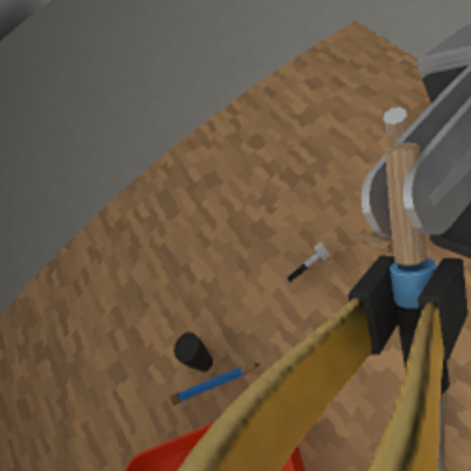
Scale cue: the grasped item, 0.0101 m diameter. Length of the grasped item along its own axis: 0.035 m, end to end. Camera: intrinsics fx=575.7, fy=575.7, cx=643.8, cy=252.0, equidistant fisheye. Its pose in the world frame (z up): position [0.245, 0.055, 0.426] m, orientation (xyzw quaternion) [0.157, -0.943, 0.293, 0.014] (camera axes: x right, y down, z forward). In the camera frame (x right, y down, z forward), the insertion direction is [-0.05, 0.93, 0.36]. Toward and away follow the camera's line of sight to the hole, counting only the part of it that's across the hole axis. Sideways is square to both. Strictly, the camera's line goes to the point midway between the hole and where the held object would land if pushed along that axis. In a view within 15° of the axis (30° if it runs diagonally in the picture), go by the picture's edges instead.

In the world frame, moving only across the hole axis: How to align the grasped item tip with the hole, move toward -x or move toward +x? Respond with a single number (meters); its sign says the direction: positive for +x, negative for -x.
+0.0008

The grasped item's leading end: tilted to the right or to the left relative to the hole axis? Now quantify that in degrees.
0°

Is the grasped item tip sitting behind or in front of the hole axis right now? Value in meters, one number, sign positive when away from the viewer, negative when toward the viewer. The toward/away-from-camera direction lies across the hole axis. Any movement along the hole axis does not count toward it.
-0.0022

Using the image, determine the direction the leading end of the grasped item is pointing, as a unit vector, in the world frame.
[-0.21, 0.54, -0.81]

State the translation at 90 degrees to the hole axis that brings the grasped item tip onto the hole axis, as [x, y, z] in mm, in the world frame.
[0.8, -1.7, -1.3]

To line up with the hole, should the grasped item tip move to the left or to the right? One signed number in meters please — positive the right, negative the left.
+0.0005

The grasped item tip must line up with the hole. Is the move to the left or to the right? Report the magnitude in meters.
right, 0.0005 m

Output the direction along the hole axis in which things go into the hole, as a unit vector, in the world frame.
[-0.21, 0.54, -0.81]

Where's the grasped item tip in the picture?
(411, 259)

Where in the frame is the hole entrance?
(413, 264)

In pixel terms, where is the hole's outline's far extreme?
(412, 258)

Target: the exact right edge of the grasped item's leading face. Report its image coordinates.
(424, 258)

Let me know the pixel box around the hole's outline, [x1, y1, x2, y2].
[397, 258, 429, 271]

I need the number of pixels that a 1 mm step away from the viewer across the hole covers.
1.2

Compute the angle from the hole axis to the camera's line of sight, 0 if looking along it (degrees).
68°

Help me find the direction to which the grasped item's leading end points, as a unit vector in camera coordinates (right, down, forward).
[-0.05, 0.93, 0.36]

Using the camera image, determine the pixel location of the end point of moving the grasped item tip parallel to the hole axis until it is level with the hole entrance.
(411, 267)

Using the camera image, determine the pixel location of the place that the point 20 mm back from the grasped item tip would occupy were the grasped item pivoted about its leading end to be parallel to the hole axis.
(405, 195)
